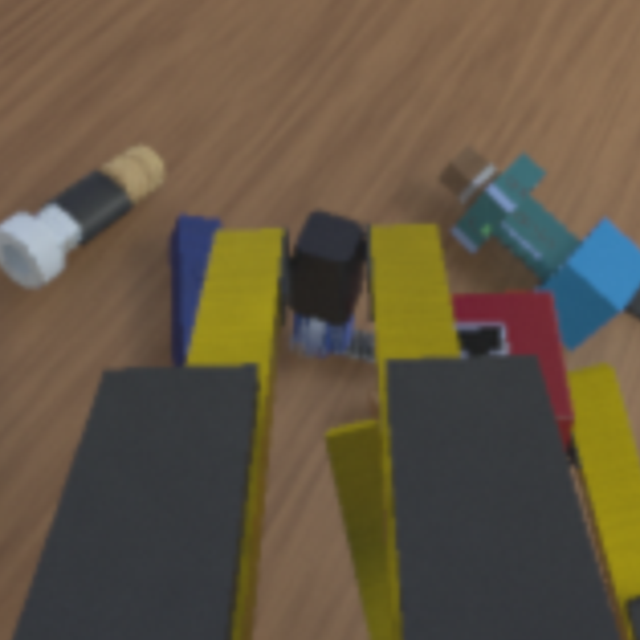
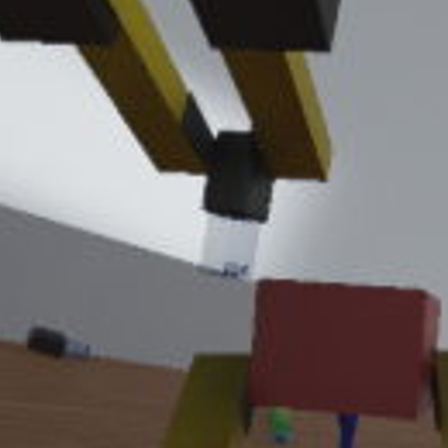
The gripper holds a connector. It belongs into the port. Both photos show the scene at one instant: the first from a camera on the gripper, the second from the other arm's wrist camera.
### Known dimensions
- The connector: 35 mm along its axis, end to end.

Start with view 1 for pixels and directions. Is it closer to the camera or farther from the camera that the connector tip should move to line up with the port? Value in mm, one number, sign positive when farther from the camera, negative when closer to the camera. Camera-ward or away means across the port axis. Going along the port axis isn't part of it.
1.1
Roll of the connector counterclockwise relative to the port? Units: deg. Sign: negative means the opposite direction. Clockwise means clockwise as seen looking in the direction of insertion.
-20
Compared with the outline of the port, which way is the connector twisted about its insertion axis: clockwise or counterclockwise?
It's twisted clockwise.
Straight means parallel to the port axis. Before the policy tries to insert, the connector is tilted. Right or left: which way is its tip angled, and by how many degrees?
Left, 5 degrees
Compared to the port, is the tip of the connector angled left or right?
Left.
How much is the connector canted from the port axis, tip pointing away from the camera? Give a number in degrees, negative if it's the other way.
0
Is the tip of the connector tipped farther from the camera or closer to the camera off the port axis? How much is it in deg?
0°
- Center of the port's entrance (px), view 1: x=476, y=339
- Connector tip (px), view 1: x=323, y=337
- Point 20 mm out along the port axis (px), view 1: x=483, y=286
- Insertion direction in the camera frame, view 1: [0.00, 0.62, 0.78]
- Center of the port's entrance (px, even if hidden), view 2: x=358, y=289
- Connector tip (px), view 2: x=225, y=276
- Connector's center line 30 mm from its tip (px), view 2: x=243, y=157
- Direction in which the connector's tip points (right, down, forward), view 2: [-0.16, 0.99, 0.03]
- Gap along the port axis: 1.1 mm
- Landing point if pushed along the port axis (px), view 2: x=225, y=280
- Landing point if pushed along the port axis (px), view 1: x=323, y=340
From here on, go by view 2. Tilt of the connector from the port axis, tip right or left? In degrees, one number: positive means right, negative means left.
-4
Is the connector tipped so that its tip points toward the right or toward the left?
Its tip points toward the left.
